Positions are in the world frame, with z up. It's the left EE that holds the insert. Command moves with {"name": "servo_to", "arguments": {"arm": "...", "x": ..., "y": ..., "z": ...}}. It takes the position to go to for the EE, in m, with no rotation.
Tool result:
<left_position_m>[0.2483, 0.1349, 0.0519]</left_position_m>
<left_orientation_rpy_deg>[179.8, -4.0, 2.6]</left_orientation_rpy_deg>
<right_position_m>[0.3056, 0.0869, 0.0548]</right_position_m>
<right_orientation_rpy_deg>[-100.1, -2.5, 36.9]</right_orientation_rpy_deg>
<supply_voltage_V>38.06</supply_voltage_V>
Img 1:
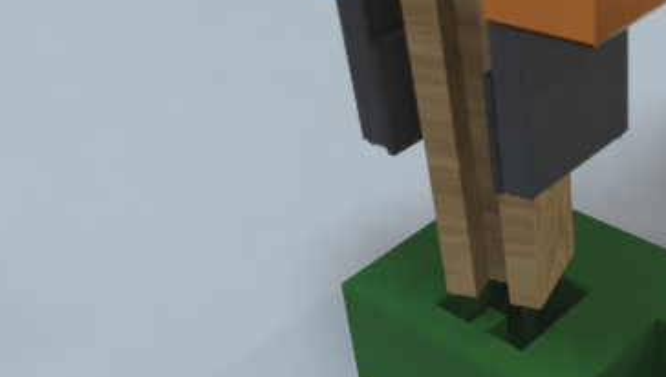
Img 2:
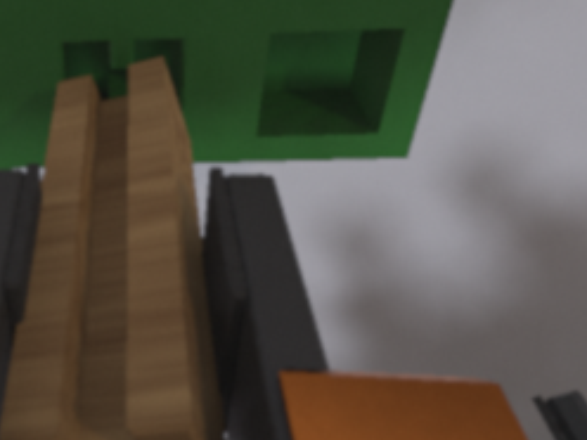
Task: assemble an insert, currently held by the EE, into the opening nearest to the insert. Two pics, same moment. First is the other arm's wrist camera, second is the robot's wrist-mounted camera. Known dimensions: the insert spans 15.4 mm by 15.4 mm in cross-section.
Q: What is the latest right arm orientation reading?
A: [-100.1, -2.5, 36.9]
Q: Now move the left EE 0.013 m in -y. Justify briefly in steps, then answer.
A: Now at [0.2483, 0.1349, 0.0519]
Move by [0.0000, -0.0130, 0.0000]
x: 0.2483 + 0.0000 = 0.2483
y: 0.1349 - 0.0130 = 0.1219
z: 0.0519 + 0.0000 = 0.0519
Answer: {"name": "servo_to", "arguments": {"arm": "left", "x": 0.2483, "y": 0.1219, "z": 0.0519}}
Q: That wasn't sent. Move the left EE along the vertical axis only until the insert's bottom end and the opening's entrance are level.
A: {"name": "servo_to", "arguments": {"arm": "left", "x": 0.2483, "y": 0.1349, "z": 0.0472}}
